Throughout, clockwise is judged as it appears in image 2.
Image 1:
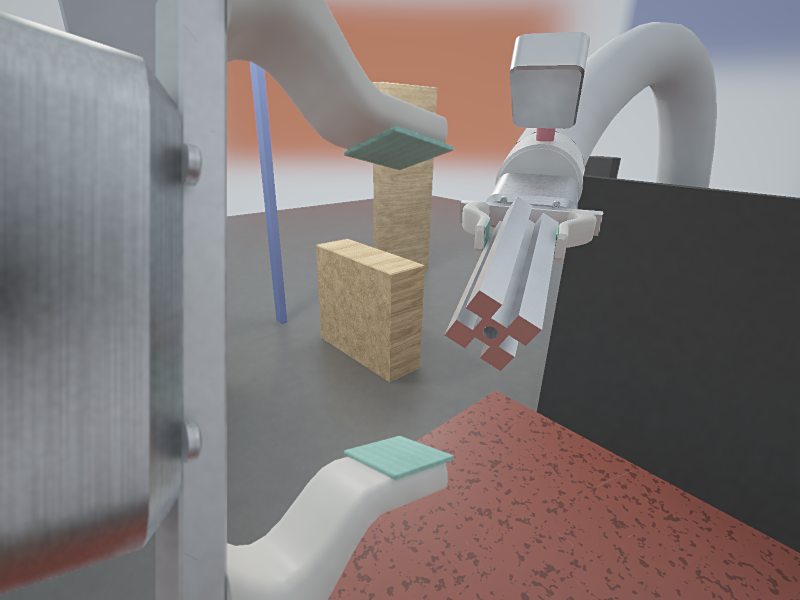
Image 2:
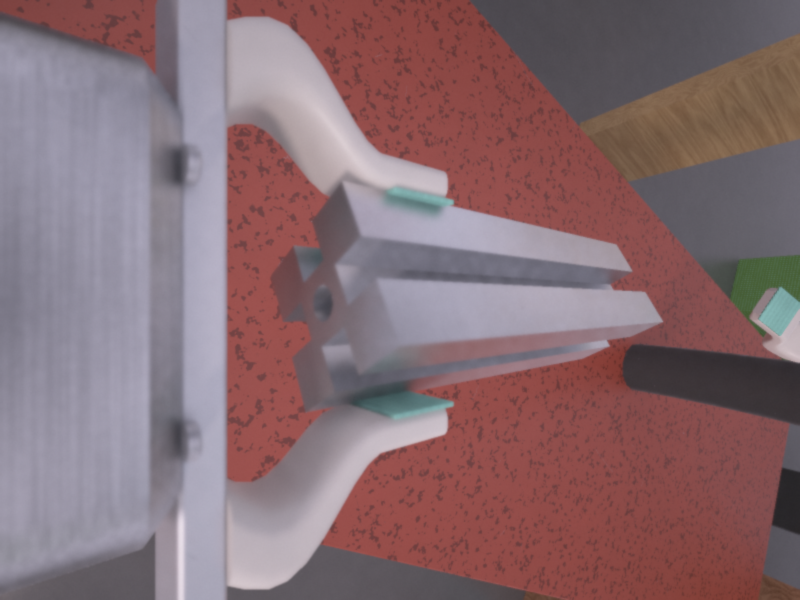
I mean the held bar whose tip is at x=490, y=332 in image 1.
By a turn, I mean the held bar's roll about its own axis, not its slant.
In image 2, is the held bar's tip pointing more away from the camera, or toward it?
Away
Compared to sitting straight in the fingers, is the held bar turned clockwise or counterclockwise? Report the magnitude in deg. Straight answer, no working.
Counterclockwise, 29 degrees
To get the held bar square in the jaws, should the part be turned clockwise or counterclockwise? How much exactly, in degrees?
Clockwise, 29 degrees
